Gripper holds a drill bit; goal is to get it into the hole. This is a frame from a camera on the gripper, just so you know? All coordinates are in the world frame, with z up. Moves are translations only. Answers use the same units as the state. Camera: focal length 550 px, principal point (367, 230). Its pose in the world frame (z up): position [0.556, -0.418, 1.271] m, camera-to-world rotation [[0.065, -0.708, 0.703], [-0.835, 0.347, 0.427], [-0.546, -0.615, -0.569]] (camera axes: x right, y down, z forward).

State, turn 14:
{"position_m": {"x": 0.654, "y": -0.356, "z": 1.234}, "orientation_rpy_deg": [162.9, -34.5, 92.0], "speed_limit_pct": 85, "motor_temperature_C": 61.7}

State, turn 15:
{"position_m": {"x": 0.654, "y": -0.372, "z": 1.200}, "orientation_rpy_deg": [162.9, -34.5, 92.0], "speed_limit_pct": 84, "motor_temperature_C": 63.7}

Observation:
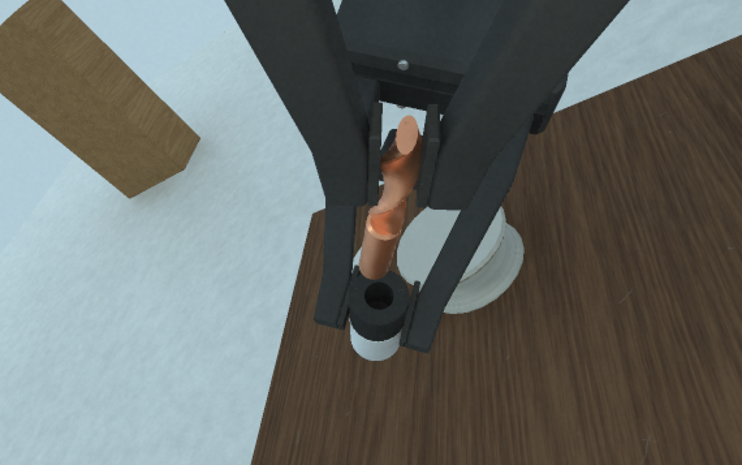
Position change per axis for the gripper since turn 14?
{"x": 0.000, "y": -0.016, "z": -0.034}
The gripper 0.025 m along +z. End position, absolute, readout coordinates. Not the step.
{"x": 0.654, "y": -0.372, "z": 1.225}
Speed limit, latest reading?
84%
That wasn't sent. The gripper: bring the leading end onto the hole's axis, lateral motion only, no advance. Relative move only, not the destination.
{"x": 0.000, "y": -0.002, "z": -0.001}
